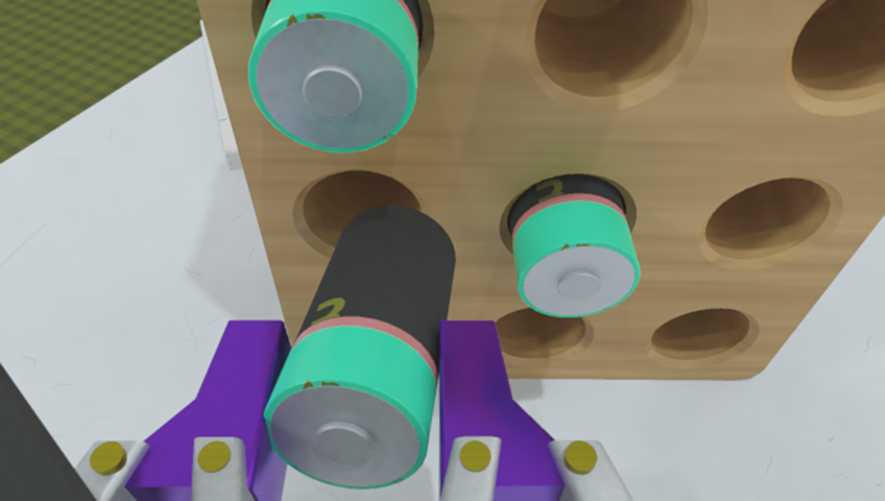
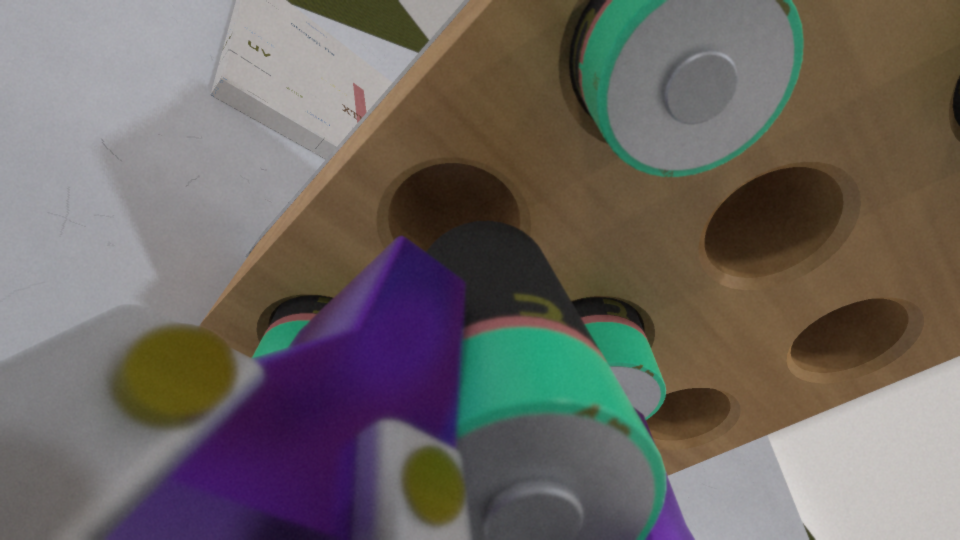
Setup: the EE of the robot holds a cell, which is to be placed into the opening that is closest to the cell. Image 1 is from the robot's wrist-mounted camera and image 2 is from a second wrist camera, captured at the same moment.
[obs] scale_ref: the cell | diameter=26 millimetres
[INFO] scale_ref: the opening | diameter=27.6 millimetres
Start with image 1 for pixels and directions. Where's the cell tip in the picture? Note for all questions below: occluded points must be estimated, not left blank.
[397, 255]
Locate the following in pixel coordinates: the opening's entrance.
[362, 221]
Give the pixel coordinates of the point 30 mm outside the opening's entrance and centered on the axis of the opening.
[350, 329]
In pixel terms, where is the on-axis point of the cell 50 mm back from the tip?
[344, 439]
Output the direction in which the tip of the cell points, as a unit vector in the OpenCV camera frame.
[0.10, -0.57, 0.82]
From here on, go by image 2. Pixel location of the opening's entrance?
[454, 229]
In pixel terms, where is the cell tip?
[483, 283]
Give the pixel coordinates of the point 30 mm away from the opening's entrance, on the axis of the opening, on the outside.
[444, 336]
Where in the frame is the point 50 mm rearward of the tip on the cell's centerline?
[532, 514]
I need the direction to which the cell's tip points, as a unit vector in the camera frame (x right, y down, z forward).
[-0.10, -0.39, 0.92]
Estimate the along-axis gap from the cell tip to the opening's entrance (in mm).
10 mm
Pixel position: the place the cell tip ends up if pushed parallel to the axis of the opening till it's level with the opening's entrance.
[483, 253]
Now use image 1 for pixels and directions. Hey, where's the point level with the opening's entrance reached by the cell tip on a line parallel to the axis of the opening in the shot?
[399, 221]
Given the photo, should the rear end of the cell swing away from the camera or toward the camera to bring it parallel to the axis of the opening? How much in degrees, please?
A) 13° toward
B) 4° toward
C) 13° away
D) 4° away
C
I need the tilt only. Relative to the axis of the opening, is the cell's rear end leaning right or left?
Left
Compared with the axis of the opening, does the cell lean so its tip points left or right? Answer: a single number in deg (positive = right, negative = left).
+8
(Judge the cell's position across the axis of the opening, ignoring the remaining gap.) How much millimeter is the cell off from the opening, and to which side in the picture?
8 mm to the right
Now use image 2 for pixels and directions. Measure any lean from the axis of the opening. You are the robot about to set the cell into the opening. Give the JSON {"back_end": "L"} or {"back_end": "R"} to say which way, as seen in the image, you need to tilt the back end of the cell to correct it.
{"back_end": "L"}
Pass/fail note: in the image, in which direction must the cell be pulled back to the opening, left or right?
Left
